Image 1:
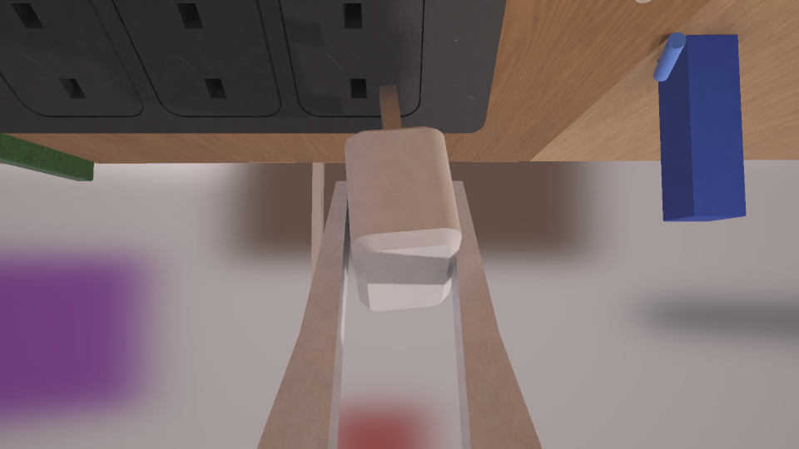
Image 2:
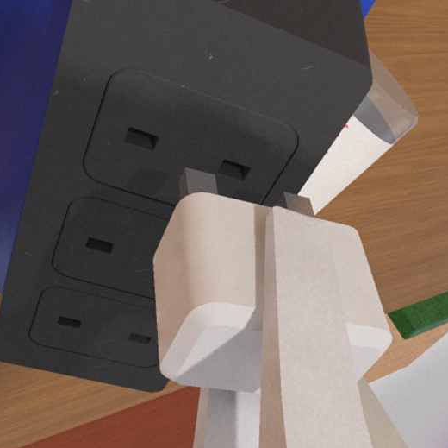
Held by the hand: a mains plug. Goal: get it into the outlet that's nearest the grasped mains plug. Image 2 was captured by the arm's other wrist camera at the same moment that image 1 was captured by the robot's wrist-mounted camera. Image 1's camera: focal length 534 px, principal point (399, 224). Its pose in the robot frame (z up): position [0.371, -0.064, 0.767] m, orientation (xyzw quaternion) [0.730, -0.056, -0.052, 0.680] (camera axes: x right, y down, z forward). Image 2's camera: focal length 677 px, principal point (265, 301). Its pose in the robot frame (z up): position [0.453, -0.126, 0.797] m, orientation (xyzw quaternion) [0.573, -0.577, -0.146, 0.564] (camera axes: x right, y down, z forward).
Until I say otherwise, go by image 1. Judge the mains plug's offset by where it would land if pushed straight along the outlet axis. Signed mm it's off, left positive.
-9 mm

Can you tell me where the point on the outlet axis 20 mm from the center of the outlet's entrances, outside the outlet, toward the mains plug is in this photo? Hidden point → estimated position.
(351, 107)

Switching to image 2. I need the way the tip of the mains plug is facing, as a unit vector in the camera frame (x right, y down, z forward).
[-0.15, -0.77, 0.62]

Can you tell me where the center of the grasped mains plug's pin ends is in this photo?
(246, 188)

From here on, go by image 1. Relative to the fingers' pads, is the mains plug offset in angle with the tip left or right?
Left

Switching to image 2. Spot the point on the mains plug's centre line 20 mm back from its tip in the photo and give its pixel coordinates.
(259, 258)

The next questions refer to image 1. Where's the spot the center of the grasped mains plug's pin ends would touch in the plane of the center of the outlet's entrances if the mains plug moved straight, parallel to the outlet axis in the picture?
(388, 87)

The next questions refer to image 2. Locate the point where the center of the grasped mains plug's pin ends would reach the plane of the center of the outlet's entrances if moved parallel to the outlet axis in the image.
(247, 143)

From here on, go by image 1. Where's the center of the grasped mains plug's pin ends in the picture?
(388, 123)

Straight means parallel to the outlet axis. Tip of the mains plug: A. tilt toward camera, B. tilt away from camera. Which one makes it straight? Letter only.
B

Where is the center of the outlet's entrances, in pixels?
(355, 54)

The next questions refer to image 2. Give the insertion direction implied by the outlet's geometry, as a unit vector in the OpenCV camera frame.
[0.00, -0.81, 0.59]

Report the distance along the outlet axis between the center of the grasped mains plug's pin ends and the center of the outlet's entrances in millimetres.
14 mm

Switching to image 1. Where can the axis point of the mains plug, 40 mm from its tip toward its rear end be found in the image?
(404, 262)

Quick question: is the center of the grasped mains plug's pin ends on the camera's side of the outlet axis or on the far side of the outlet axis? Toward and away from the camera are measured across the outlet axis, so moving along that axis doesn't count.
Far side

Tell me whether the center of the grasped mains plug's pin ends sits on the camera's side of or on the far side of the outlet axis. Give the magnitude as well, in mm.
Far side, 10 mm

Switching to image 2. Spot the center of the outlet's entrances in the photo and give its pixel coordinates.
(188, 155)

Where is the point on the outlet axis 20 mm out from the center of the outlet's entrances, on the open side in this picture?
(182, 220)

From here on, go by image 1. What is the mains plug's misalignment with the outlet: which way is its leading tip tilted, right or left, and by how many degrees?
Left, 6.2 degrees

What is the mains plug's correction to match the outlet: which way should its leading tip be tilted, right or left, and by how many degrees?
Right, 6.2 degrees

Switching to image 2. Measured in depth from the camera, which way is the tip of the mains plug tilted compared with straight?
Away from the camera

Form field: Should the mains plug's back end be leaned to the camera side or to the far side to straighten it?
The back end should be leaned 3.4° to the far side.

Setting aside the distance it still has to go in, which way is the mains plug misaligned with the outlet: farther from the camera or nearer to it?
Nearer

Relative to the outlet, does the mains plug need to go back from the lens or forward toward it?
Back from the lens, 5 mm.
